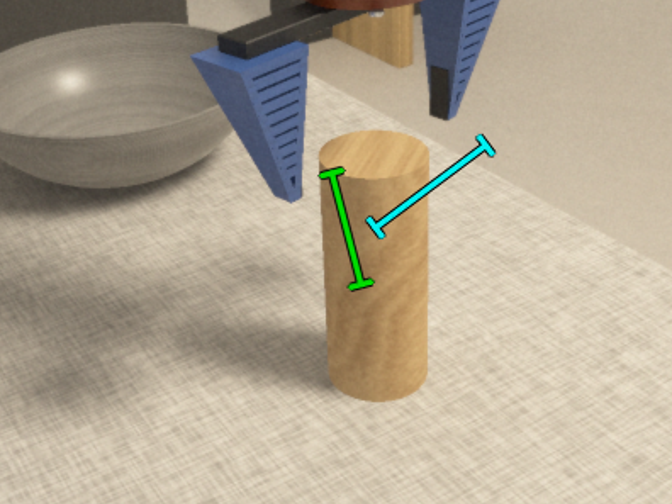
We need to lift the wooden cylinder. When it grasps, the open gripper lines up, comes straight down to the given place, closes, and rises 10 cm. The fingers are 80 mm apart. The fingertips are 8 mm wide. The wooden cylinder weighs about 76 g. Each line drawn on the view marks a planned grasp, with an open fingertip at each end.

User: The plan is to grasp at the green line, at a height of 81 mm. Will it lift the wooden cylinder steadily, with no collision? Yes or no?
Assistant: No
